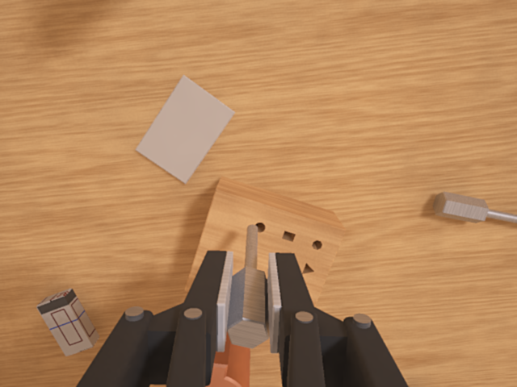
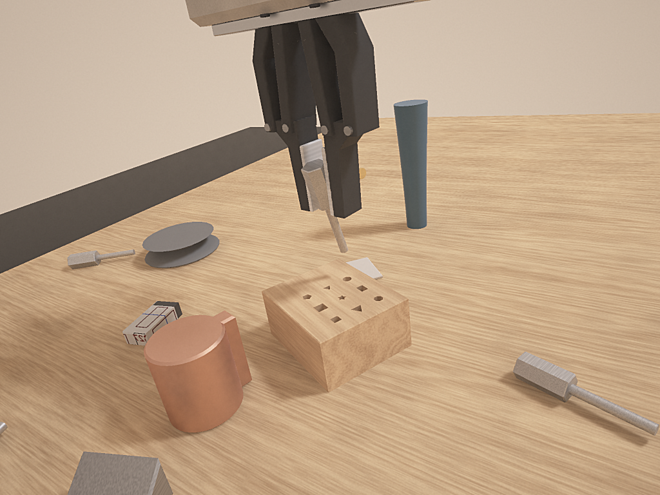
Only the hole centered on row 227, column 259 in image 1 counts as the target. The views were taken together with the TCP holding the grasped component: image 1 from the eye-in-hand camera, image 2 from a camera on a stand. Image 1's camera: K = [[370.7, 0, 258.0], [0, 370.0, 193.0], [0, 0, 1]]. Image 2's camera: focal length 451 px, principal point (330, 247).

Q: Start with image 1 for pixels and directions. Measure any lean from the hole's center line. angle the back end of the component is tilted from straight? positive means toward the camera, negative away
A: -14°
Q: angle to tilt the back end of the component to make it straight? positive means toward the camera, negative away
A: +14°
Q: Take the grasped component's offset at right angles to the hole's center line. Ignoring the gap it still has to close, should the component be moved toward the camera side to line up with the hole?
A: No
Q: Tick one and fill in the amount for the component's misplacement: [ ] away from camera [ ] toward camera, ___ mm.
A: Toward camera, 5.2 mm
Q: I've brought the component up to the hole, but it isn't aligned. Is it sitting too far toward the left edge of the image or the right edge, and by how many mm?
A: The left edge, 3.7 mm
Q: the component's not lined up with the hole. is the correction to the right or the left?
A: to the right
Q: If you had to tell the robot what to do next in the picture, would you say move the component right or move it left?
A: I'd say move it right.
